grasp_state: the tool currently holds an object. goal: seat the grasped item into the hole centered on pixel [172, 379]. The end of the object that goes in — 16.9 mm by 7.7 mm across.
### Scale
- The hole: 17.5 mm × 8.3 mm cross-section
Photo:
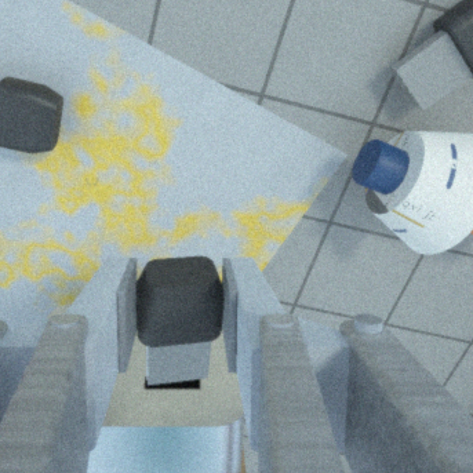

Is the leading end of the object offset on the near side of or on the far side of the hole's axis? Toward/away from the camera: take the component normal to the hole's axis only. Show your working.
Tip at (176, 370), hole at (172, 379)
Gap along the axis ≈ 14.5 mm
Pushed straight in, it lands at (176, 407)
Its miss has a component of 28.2 px to the near side
Scale that way ≈ 2.63 px/mm
Offset = 28.2 / 2.63 = 10.7 mm
So: Near side
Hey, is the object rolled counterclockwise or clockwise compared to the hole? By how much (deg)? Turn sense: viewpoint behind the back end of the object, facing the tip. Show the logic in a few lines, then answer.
Across its tip, its midline runs from (146, 374) to (205, 367)
Matched to the hole, that would run from (146, 369) to (205, 371)
So it's rolled about 10° counterclockwise
So: 10° counterclockwise
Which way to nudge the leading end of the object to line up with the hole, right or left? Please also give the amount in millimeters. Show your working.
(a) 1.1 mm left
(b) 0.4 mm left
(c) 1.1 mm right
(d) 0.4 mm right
Tip at (176, 370), hole at (172, 379)
Gap along the axis ≈ 14.5 mm
Pushed straight in, it lands at (176, 407)
Its miss has a component of 3.5 px right
Scale that way ≈ 3.27 px/mm
Offset = 3.5 / 3.27 = 1.1 mm
So: a
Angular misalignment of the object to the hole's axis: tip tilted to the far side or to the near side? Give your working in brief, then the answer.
Tip at (176, 370)
30 mm back along its center line: (180, 291)
If it were straight, that would be at (174, 284)
The difference has a component of 6.7 px to the near side
At about 2.4 px/mm, that's 6.7 / 2.4 = 2.8 mm
Its back end leans asin(2.8 / 30) = 5° that way, so its tip points to the far side
So: Far side
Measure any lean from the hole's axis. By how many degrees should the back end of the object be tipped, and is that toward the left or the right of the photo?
3°, toward the left.
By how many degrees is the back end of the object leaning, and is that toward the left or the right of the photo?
3°, toward the right.
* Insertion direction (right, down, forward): [0.00, 0.90, 0.43]
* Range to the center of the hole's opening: 16.7 cm
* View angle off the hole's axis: 43°
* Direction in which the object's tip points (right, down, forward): [-0.05, 0.86, 0.51]
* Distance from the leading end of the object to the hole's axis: 10.8 mm
